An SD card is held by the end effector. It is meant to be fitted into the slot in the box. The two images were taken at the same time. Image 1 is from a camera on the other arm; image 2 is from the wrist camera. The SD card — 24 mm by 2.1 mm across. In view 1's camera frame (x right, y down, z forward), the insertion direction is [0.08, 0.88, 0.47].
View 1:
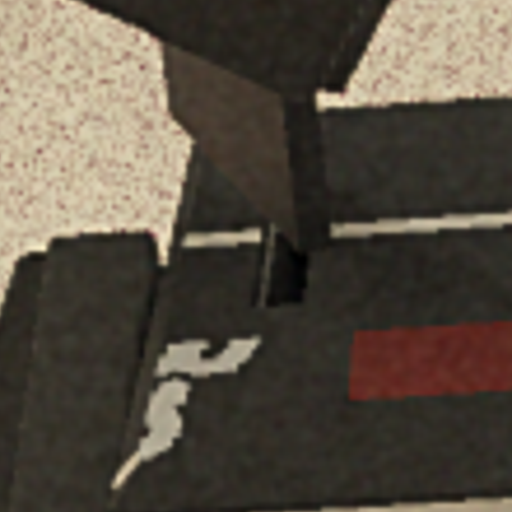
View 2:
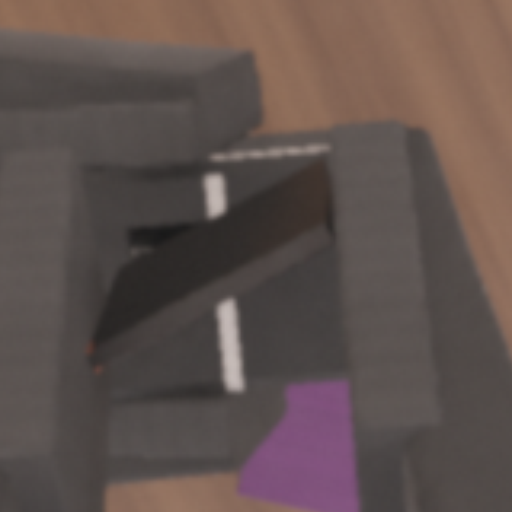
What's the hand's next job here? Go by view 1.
Roll the SD card 23.9° clockwise, as seen from its tail end. Shift the SD card 2.3 mm to the right and 1.6 mm away from the viewer. Then slide it straight in.

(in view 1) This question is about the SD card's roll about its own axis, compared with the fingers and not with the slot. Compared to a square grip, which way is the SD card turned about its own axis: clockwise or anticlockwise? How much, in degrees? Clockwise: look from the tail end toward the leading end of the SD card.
anticlockwise, 23.9°

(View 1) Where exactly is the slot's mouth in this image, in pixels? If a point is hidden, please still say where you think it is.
(289, 214)

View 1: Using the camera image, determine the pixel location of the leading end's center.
(246, 179)

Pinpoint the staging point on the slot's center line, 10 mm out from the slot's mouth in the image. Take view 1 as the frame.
(271, 65)

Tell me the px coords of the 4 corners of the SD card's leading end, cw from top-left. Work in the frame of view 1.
(169, 118), (200, 111), (333, 247), (299, 256)

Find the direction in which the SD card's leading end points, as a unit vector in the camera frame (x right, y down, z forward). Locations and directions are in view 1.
[0.08, 0.88, 0.47]

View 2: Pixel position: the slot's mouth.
(245, 232)

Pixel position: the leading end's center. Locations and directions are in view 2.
(225, 221)

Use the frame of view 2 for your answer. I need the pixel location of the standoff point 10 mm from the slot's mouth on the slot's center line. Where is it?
(242, 253)

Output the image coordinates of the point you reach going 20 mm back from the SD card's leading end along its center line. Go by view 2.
(216, 265)

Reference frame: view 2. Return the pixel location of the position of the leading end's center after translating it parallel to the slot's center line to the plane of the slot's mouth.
(226, 214)

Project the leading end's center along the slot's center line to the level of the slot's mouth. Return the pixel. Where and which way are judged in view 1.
(253, 229)

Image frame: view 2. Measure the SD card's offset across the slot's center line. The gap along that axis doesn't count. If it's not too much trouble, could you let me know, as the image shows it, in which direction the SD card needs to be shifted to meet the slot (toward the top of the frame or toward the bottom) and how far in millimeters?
Toward the bottom of the frame, 2.0 mm

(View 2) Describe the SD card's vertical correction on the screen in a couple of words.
Move it down
